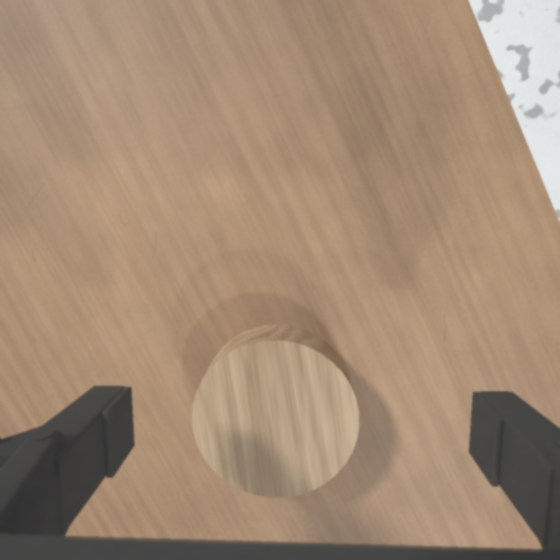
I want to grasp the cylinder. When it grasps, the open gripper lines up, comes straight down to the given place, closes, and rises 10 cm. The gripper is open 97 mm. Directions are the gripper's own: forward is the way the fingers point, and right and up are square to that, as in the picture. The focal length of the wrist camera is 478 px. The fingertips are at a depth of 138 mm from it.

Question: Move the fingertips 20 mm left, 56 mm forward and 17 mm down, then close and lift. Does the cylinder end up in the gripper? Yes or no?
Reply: Yes
